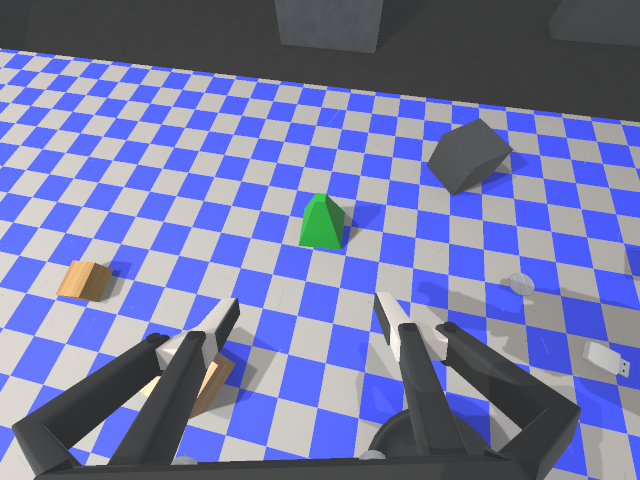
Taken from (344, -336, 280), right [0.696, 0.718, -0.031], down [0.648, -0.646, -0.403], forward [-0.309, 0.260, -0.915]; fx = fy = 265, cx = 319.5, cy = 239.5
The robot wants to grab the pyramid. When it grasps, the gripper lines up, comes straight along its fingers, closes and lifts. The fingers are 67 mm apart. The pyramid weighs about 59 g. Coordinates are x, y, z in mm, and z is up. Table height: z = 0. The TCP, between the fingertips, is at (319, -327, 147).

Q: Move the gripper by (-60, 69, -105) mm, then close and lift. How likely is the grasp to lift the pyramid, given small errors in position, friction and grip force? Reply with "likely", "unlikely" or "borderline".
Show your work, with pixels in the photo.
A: Open fingertips: (290, 231) and (357, 228)
Their height above the table: 42 mm
Way in: clear.
Between the pads: nothing. They close 7 mm short of it.
Answer: unlikely

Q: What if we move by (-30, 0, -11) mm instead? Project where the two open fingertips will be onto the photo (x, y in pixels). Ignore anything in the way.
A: (214, 271) and (331, 266)

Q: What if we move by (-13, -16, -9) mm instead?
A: (206, 311) and (332, 306)
